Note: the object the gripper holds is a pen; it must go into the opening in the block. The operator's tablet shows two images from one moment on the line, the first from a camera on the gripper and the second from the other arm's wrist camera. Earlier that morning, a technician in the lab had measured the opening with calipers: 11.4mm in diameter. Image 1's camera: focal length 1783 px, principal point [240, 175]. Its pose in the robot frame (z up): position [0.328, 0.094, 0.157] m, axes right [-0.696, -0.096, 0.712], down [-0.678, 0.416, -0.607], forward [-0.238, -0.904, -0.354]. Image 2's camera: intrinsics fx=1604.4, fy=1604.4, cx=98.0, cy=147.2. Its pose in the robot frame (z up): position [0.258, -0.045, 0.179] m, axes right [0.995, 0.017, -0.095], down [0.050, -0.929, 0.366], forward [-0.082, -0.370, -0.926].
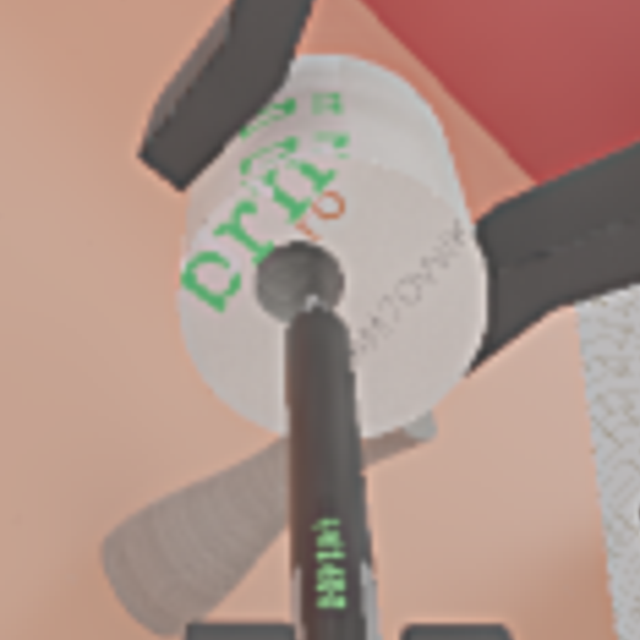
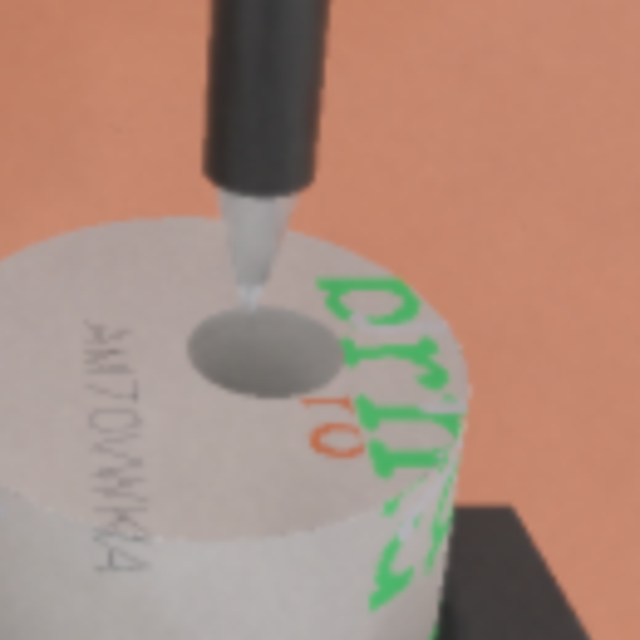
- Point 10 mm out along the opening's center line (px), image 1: [300, 316]
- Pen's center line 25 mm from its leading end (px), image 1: [320, 389]
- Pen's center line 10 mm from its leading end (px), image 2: [257, 188]
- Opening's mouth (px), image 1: [299, 283]
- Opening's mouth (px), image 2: [265, 350]
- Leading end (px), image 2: [249, 310]
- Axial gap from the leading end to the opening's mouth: 4 mm
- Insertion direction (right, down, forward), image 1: [0.01, -0.34, 0.94]
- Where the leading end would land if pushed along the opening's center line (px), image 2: [246, 359]
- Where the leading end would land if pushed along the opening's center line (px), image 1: [313, 284]
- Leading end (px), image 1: [314, 298]
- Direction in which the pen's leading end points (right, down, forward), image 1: [0.01, -0.34, 0.94]
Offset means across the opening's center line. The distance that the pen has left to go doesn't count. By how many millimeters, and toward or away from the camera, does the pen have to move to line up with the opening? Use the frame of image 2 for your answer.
1 mm away from the camera.
